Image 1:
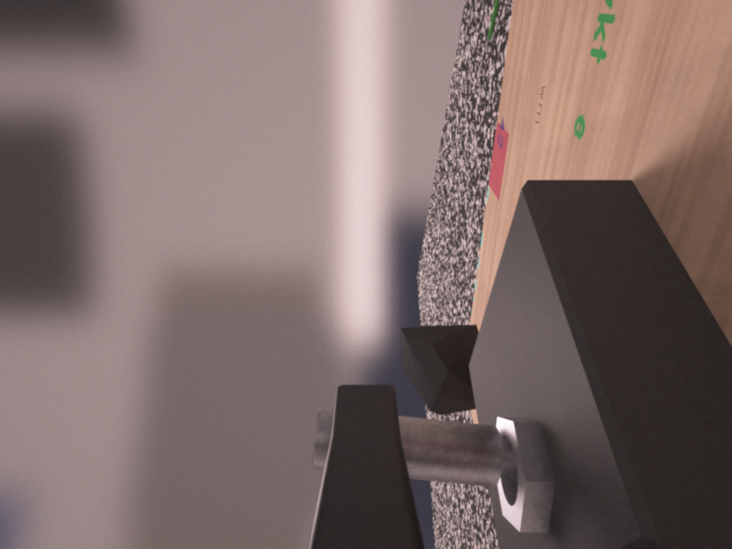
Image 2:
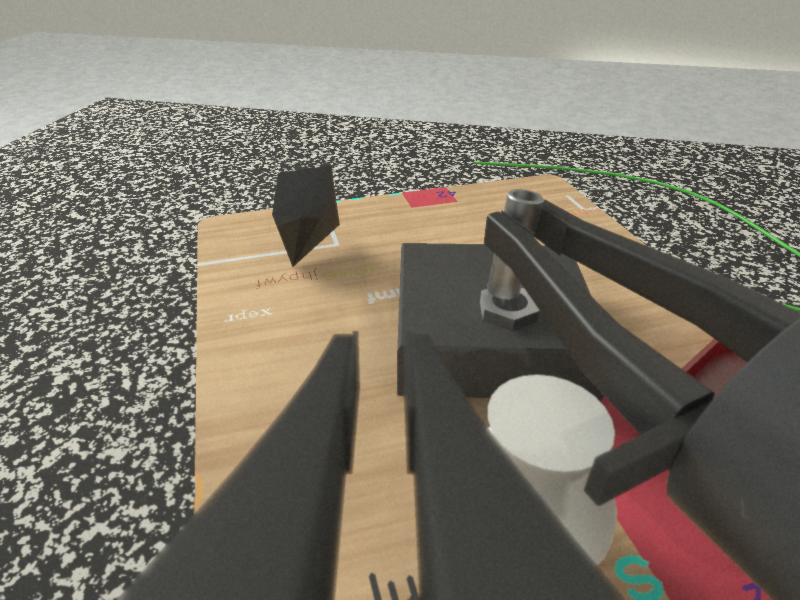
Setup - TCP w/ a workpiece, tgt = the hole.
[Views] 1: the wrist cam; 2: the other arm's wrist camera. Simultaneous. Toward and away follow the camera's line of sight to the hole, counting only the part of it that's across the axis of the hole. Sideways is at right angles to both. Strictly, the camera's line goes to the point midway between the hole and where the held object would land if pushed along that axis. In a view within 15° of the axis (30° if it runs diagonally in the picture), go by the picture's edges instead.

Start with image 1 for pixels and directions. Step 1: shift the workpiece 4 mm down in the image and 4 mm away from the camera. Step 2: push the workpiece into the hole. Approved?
No. That move goes the wrong way. Swing the workpiece's tail end 5.5° down in the image and 3.2° away from the camera, pivoting on its leading end. Move the workpiece 4 mm down in the image and 4 mm towards the camera. Then push it straight in.
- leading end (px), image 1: [493, 455]
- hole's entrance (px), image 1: [507, 470]
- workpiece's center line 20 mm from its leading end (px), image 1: [421, 448]
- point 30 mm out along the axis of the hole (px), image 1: [393, 470]
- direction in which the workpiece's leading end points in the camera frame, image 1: [0.99, 0.11, 0.02]
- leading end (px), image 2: [503, 290]
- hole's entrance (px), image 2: [509, 300]
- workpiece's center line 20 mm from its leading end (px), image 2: [511, 254]
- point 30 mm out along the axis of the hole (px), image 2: [518, 246]
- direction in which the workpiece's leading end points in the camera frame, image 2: [-0.09, 0.83, 0.55]
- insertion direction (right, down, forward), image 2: [0.00, 0.80, 0.60]
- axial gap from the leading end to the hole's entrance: 2 mm
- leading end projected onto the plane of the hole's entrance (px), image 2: [502, 294]
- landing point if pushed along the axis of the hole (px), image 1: [502, 455]

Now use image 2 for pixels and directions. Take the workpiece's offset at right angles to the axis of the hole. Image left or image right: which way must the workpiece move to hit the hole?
Image right

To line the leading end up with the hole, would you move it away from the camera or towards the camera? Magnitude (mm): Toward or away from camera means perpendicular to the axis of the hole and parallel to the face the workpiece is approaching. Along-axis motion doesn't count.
4 mm towards

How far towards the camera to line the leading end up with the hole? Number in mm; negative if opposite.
4
